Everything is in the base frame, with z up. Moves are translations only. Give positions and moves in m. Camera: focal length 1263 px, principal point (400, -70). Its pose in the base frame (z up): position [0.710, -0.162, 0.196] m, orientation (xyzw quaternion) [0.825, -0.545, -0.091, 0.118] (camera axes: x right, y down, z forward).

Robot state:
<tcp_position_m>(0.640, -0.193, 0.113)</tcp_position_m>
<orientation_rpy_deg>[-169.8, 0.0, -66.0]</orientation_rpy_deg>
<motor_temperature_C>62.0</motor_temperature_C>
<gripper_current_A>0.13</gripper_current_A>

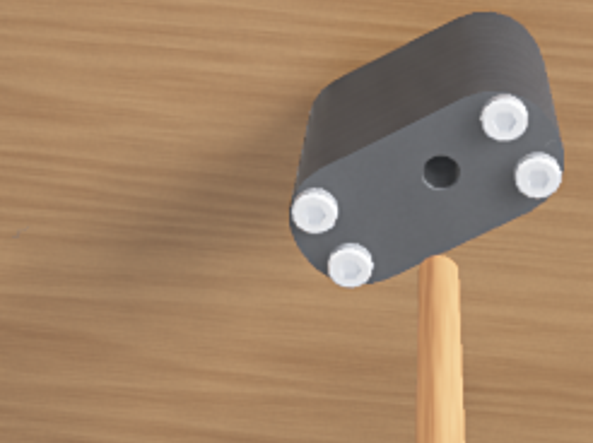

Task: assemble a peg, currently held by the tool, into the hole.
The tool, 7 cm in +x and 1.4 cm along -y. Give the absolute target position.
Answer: (0.710, -0.207, 0.113)
